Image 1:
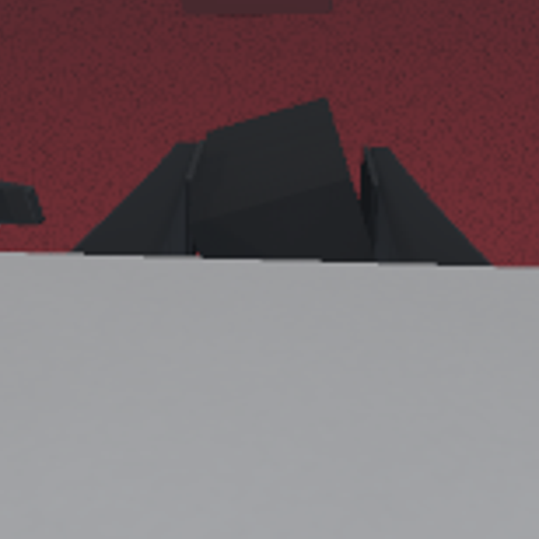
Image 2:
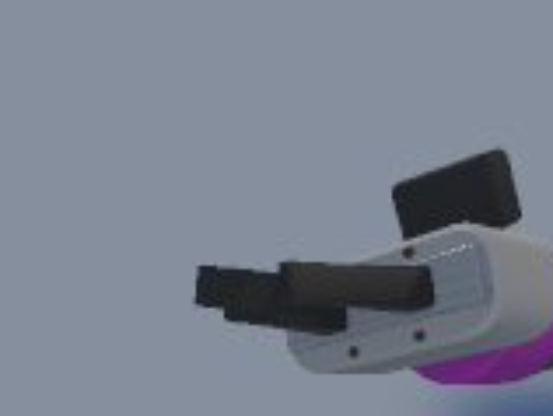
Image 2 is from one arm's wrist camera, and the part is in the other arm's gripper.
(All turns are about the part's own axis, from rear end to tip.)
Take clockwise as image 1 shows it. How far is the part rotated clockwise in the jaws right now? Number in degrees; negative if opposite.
-18
